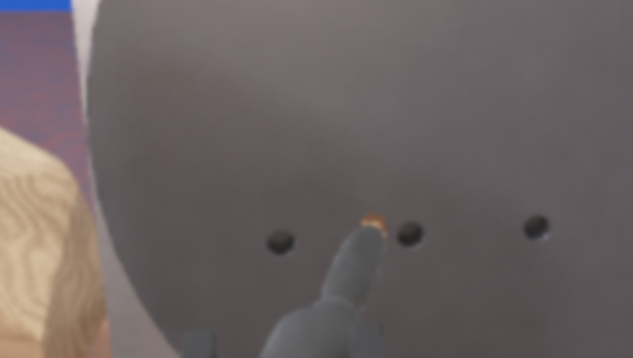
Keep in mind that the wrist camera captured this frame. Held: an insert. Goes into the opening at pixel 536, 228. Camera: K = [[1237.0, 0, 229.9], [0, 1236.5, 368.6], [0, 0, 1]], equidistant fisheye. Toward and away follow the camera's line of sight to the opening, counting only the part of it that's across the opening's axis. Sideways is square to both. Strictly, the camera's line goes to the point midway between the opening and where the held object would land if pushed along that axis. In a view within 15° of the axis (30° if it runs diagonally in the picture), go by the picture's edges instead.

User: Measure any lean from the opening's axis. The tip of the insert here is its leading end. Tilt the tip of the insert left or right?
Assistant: Left

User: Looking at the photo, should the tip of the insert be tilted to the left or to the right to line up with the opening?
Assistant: To the left.

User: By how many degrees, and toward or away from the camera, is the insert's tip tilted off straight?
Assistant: 10 degrees, away from the camera.

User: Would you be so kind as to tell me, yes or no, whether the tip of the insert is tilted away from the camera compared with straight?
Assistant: Yes

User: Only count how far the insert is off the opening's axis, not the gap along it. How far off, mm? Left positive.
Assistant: 24.2 mm

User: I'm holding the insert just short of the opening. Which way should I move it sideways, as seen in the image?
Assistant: Right.

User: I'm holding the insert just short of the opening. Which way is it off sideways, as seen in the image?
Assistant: Left.

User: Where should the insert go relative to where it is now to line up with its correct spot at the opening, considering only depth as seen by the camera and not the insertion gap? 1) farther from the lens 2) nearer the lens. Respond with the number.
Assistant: 1

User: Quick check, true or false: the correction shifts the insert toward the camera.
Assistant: False

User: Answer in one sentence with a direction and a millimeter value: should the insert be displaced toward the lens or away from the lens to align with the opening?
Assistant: It should be displaced 22.1 mm away from the lens.
